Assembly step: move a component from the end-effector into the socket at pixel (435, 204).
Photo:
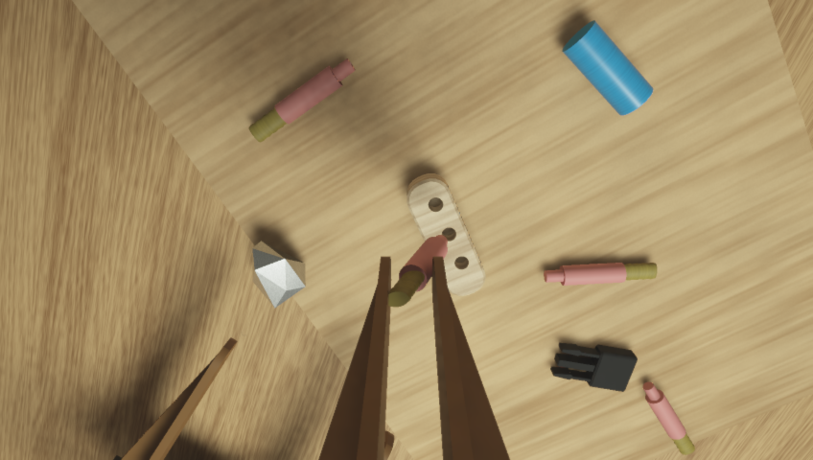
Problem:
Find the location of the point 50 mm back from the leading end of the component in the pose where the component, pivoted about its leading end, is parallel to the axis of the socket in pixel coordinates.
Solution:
(449, 292)
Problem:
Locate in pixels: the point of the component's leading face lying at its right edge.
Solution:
(447, 240)
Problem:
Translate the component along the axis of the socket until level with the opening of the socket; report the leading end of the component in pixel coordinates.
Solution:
(437, 221)
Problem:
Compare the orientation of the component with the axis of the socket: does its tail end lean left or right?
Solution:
left
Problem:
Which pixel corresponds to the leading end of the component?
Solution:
(440, 241)
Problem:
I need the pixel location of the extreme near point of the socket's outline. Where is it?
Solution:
(434, 197)
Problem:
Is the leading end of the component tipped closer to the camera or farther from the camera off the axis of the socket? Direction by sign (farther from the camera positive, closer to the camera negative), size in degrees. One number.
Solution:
4
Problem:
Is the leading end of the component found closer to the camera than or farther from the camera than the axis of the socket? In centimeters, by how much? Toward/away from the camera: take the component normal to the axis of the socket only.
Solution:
farther, 0.87 cm
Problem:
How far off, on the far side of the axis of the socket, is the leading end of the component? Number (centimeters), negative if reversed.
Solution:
0.87
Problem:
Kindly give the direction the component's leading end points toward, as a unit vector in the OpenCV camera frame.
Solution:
[0.31, -0.31, 0.90]
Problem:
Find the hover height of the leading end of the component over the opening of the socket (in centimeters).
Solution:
2.90 cm
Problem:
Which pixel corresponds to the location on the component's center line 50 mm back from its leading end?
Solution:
(404, 288)
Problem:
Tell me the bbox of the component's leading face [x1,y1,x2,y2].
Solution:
[433, 234, 447, 248]
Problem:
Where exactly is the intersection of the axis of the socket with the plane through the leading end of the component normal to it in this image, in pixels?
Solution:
(439, 222)
